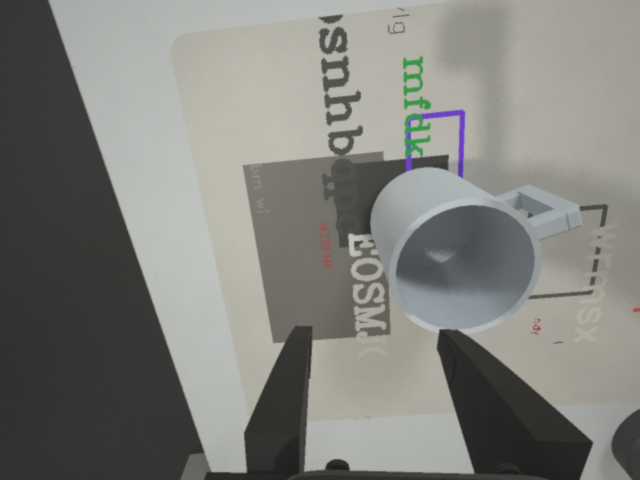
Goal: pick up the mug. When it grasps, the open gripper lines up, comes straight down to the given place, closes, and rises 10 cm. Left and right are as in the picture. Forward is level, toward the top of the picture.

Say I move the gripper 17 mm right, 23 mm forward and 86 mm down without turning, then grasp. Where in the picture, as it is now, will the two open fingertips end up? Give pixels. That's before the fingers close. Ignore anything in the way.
[347, 216] and [430, 217]

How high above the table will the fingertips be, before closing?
44 mm

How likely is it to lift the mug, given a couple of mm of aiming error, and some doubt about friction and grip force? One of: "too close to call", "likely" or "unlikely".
likely

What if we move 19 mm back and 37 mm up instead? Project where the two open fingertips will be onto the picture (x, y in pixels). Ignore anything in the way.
[308, 457] and [464, 461]

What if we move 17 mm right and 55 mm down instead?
[348, 274] and [441, 276]
